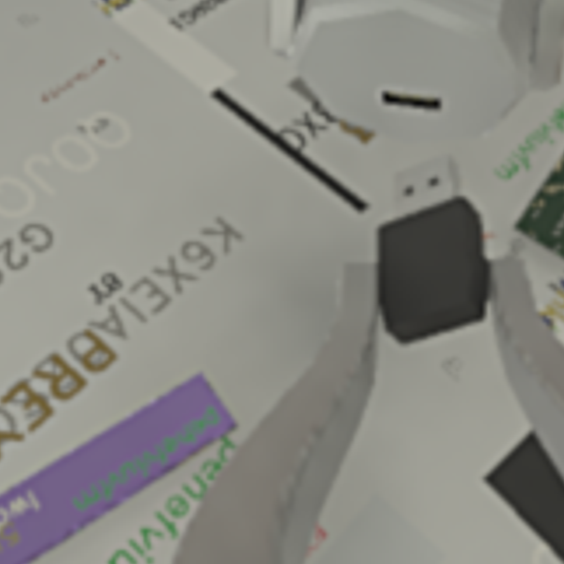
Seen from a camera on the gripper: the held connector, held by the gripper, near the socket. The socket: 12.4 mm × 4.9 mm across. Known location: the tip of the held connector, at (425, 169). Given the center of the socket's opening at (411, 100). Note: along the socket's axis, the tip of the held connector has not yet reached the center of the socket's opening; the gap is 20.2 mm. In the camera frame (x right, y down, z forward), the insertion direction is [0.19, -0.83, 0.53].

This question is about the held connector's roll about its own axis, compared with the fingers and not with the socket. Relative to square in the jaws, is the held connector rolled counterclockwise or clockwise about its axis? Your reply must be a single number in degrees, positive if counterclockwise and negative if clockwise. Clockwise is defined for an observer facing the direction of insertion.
28

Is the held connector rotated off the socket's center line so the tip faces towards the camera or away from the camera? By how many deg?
11° away

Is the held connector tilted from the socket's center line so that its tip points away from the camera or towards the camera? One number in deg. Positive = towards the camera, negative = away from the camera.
-11

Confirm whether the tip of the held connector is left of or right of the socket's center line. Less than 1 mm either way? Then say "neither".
Right

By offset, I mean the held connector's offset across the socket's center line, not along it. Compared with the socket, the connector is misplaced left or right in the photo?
Right

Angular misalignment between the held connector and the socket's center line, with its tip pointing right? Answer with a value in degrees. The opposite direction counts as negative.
-11

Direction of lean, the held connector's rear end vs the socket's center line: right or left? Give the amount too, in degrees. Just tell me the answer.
11° right

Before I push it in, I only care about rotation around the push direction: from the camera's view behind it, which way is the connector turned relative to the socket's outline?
Counterclockwise

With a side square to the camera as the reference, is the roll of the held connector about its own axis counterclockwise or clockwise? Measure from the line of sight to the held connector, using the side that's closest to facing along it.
Counterclockwise

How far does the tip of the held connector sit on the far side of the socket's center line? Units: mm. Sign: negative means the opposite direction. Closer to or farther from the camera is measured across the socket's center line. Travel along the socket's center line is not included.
-8.0

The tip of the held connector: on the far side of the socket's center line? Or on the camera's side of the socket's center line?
Camera's side

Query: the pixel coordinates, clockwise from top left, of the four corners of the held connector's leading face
(392, 173), (448, 152), (459, 165), (404, 186)

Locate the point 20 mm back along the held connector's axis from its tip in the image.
(430, 256)

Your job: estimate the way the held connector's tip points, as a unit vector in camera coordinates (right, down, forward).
[-0.02, -0.74, 0.67]

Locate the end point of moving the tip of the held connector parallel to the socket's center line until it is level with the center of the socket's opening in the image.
(443, 84)
